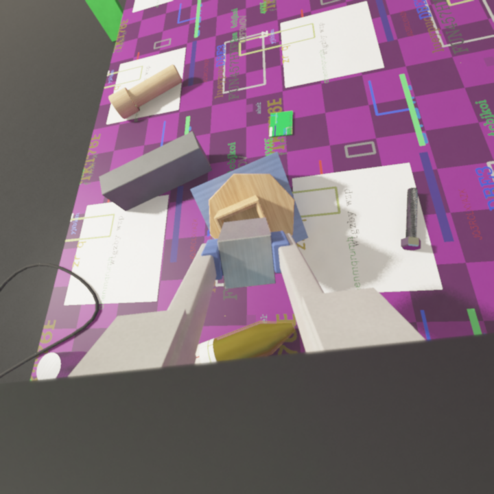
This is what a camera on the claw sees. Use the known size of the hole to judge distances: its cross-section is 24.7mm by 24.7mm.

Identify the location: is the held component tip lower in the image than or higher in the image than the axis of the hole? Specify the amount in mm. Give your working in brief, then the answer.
Tip at [247, 239], hole at [245, 230]
Gap along the axis ≈ 22.2 mm
Pushed straight in, it lands at [246, 231]
Its miss has a component of 1.0 px down in the image
Scale that way ≈ 1.46 px/mm
Offset = 1.0 / 1.46 = 0.7 mm
=> Lower, 0.7 mm
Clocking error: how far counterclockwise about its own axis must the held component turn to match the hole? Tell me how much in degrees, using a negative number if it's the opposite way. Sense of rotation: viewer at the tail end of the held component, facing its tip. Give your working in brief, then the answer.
Across its tip, its midline runs from [227, 242] to [267, 237]
Matched to the hole, that would run from [228, 246] to [266, 232]
So it's rolled about 15° clockwise
=> 15
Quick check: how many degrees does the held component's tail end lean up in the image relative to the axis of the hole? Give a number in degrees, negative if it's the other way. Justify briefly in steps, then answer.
Tip at [247, 239]
30 mm back along its center line: [247, 257]
If it were straight, that would be at [248, 254]
The difference has a component of 3.5 px down in the image
At about 2.0 px/mm, that's 3.5 / 2.0 = 1.8 mm
Its tail end leans asin(1.8 / 30) = 3° that way, so its tip points up in the image
=> -3
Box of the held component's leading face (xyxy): [224, 217, 269, 260]
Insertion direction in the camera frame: [-0.02, -0.26, 0.96]
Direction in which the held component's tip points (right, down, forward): [0.00, -0.32, 0.95]
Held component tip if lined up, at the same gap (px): [245, 238]
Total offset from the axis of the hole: 1.2 mm
